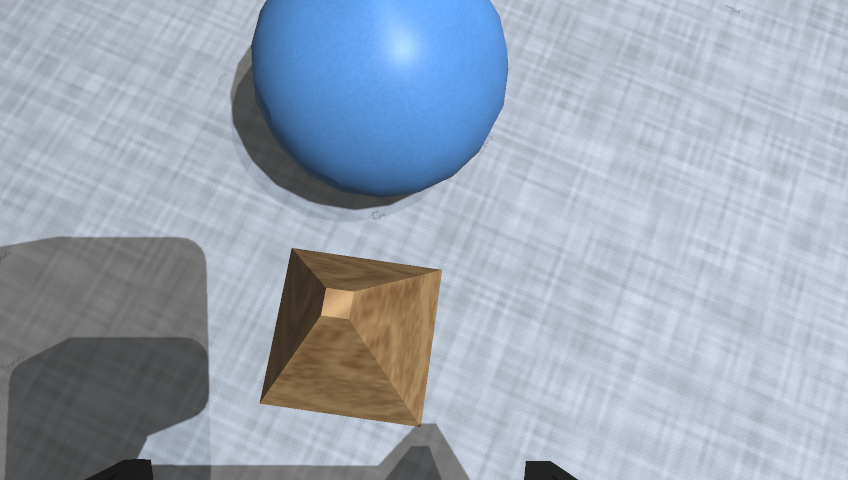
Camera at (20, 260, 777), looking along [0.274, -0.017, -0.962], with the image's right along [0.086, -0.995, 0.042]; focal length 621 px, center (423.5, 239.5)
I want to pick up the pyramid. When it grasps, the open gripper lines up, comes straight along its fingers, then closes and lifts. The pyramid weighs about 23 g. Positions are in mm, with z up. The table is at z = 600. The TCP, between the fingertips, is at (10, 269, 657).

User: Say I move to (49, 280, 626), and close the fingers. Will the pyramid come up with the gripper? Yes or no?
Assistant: Yes

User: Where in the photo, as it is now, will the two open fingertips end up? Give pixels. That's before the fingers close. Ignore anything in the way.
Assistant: (191, 285) and (465, 289)

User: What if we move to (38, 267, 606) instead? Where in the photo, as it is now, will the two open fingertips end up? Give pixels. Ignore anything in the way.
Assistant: (256, 345) and (501, 348)
